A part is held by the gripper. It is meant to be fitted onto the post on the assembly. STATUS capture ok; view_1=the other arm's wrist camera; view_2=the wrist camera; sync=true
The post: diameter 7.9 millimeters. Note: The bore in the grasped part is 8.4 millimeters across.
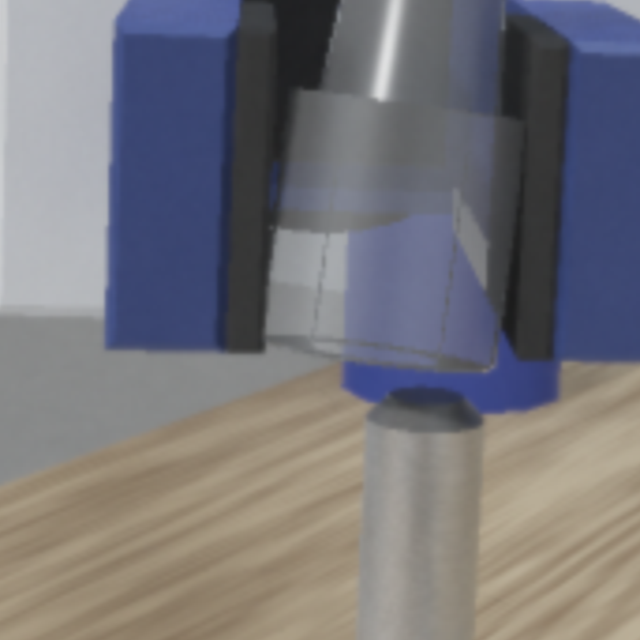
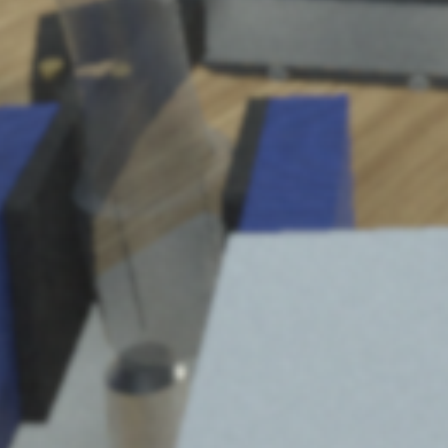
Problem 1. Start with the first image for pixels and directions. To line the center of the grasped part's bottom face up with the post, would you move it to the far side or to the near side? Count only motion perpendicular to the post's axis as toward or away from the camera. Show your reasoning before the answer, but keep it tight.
The first image: bottom at (375, 353), post at (426, 395)
The second image: bottom at (183, 310), post at (143, 356)
Let g be the gap along the axis, d the offset away from the first image's camera, and s the offset to the right in the first image
s ≈ -3.5 mm
In the first image it looks 2.5 mm out along the axis: 0.97 g + 0.24 d = 2.5
In the second image it looks 3.5 mm out along the axis: 0.85 g - 0.51 d + 0.15 s = 3.5
Solving: g = 3.2 mm, d = -2.5 mm
Answer: far side

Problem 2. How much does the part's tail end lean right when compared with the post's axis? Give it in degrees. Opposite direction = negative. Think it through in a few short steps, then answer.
Bottom at (375, 353)
20 mm back along its center line: (418, 44)
If it were straight, that would be at (389, 42)
The difference has a component of 28.7 px right
At about 15.69 px/mm, that's 28.7 / 15.69 = 1.8 mm
Its tail end leans asin(1.8 / 20) = 5° that way, so its bottom points left
Answer: 5

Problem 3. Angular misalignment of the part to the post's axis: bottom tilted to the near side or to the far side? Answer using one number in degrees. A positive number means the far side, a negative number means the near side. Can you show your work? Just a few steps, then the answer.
If it were straight, the part would be seen about 77° from end-on
It's seen about 85° from end-on
Its tail end leans 85 - 77 = 8° to the far side, so its bottom points to the near side
Answer: -8

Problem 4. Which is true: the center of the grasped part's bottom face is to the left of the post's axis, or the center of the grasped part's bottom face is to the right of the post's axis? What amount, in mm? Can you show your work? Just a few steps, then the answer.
Bottom at (375, 353), post at (426, 395)
Gap along the axis ≈ 3.2 mm
Pushed straight on, it lands at (373, 403)
Its miss has a component of 53.1 px left
Scale that way ≈ 15.37 px/mm
Offset = 53.1 / 15.37 = 3.5 mm
Answer: 3.5 mm left
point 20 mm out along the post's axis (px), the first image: (441, 91)
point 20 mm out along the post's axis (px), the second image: (130, 161)
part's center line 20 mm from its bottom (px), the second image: (145, 131)
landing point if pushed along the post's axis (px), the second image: (185, 341)

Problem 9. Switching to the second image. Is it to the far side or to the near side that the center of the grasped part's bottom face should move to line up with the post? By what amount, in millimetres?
1.5 mm to the near side

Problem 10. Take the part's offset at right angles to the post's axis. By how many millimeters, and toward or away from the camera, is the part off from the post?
1.5 mm away from the camera.
